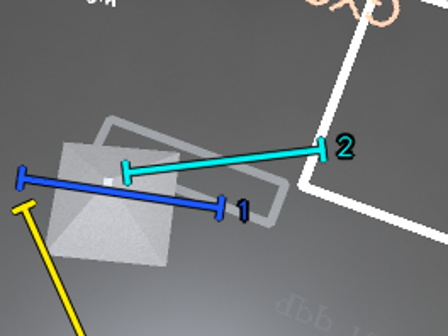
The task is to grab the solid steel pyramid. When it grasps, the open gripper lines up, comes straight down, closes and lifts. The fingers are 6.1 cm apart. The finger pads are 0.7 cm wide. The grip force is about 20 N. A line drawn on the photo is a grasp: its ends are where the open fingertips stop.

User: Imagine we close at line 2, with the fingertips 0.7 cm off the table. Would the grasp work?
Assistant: No.
